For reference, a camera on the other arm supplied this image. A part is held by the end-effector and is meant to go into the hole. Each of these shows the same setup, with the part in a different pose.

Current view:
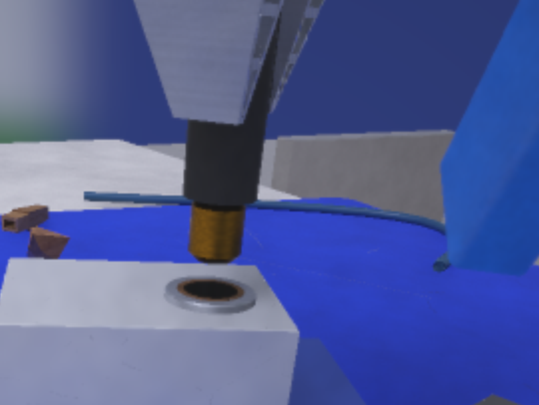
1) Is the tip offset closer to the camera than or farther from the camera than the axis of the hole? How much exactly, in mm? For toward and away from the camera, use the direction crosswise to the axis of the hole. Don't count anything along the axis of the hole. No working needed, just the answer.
0.0 mm
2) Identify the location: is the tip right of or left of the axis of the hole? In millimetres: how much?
0.0 mm
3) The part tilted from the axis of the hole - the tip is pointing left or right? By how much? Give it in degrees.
0°
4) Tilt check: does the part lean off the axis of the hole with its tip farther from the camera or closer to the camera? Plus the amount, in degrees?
0°
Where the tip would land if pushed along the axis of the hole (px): (210, 289)
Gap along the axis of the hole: 7.3 mm

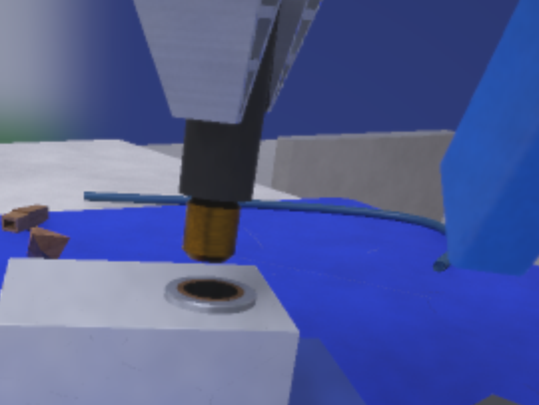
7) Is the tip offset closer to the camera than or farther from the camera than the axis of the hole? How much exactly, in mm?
Farther, 0.4 mm
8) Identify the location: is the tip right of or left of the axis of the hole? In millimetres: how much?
Left, 1.4 mm
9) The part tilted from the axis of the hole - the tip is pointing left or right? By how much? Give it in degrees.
Left, 2°
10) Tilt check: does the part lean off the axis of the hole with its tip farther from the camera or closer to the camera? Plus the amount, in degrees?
Closer, 5°
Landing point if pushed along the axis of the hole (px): (204, 288)
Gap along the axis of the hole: 7.1 mm

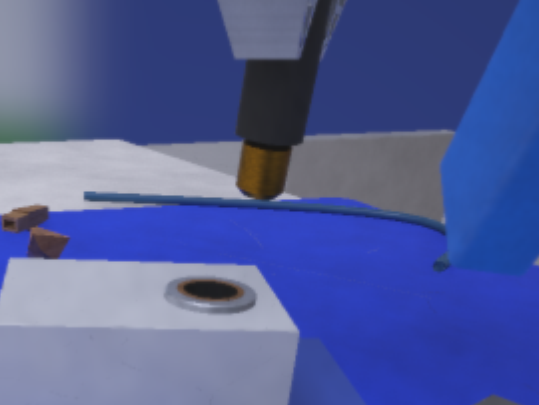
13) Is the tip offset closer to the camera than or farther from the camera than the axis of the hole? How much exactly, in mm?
Farther, 26.1 mm
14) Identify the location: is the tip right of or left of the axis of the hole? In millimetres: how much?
Right, 9.0 mm
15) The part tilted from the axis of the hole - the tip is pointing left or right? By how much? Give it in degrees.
Left, 3°
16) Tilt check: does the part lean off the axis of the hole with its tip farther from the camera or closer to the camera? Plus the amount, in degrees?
Farther, 4°
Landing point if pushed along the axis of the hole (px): (250, 261)
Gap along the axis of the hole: 17.2 mm

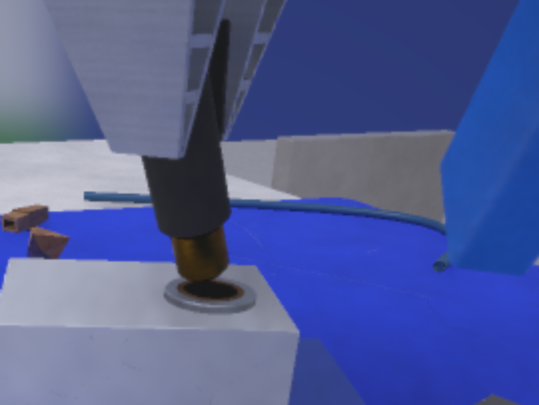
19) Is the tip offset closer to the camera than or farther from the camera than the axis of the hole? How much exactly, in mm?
Farther, 0.6 mm
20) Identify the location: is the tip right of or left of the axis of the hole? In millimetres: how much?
Left, 1.8 mm
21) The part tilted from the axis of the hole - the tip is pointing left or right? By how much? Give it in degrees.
Right, 14°
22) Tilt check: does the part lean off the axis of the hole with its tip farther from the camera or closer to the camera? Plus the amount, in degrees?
Farther, 15°
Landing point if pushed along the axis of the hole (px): (203, 288)
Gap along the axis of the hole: 3.9 mm

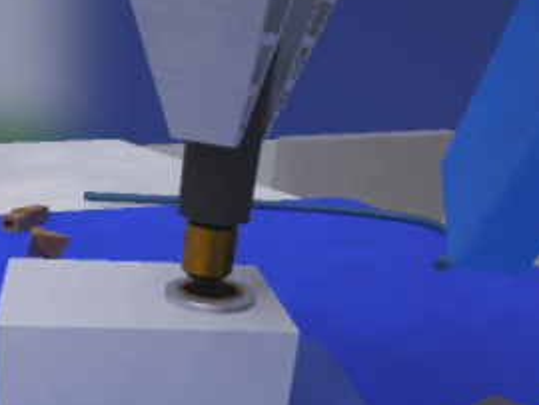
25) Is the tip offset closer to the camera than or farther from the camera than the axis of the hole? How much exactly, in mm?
Farther, 1.6 mm
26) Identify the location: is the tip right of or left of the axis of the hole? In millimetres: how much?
Left, 1.5 mm
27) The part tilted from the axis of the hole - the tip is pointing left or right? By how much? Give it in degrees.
Left, 2°
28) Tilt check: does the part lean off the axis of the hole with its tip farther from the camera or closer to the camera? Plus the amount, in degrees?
Closer, 1°
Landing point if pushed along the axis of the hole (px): (204, 287)
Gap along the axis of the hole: 2.6 mm

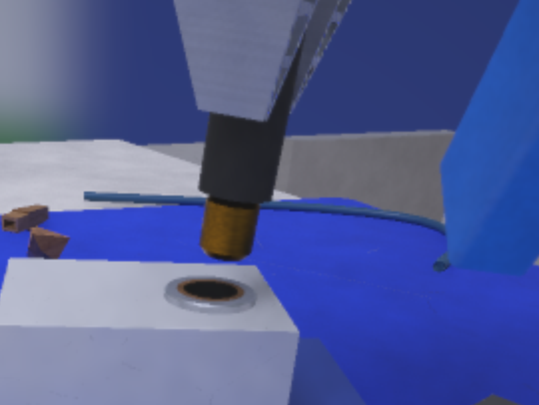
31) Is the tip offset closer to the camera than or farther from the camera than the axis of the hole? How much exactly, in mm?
Farther, 0.3 mm
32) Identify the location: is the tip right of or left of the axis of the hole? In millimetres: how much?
Right, 2.3 mm
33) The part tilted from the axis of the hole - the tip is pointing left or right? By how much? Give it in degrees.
Left, 4°
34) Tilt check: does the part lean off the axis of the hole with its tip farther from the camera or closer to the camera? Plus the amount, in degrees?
Closer, 1°
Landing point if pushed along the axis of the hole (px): (220, 290)
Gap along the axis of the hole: 8.2 mm

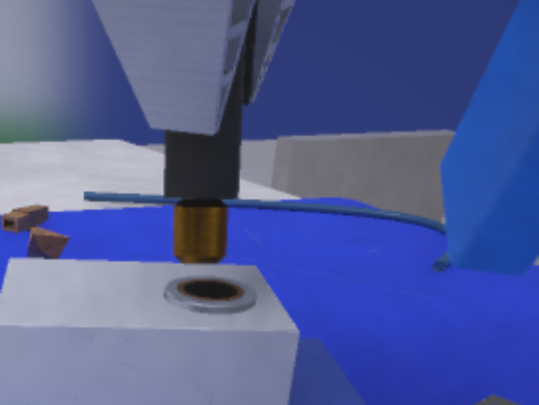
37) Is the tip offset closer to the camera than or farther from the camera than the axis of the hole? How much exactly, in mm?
Closer, 3.5 mm
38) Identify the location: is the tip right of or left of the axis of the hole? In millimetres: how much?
Left, 3.2 mm
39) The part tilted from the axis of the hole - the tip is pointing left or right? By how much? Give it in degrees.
Right, 4°
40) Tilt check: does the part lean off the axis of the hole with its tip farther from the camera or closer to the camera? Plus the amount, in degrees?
Closer, 12°
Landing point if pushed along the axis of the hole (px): (196, 293)
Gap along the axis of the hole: 7.1 mm

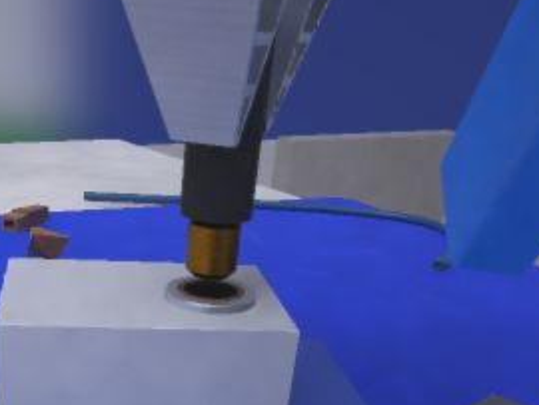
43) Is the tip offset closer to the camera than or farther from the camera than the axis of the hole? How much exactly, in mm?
Farther, 3.4 mm
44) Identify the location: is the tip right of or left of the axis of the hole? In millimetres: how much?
Left, 0.5 mm
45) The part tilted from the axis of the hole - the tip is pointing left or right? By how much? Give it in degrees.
0°
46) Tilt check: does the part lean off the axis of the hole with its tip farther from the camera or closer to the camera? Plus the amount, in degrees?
0°
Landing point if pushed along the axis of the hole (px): (208, 285)
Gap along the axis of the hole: 2.5 mm
